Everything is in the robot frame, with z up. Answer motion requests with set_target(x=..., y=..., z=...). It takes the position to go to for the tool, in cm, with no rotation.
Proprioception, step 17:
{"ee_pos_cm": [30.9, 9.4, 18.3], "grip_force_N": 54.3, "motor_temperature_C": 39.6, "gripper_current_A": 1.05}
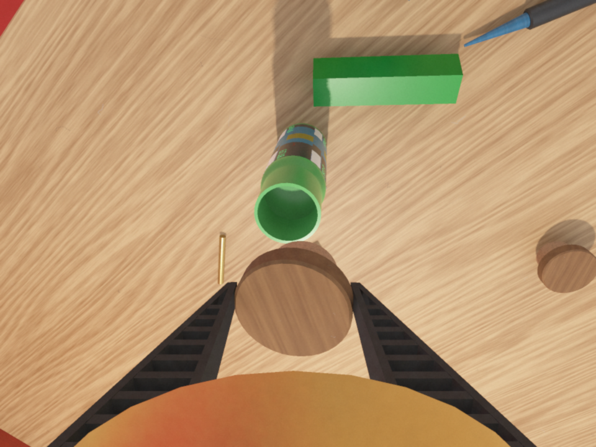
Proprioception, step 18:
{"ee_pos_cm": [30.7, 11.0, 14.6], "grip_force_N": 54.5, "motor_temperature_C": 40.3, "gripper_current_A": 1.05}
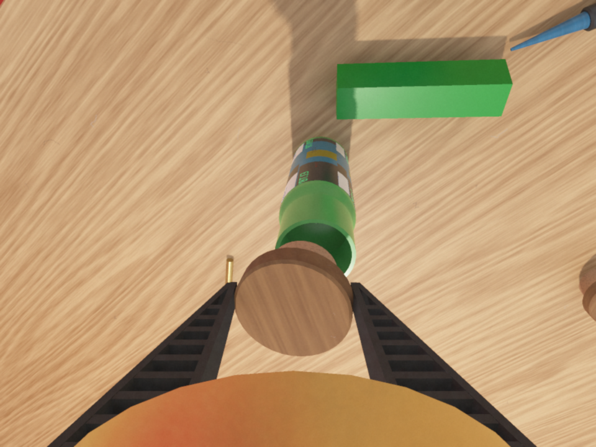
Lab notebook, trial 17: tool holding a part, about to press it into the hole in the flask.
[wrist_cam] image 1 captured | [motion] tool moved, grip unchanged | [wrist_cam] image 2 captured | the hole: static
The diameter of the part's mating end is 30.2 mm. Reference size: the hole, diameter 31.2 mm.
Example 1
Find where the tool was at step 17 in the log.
[30.9, 9.4, 18.3]
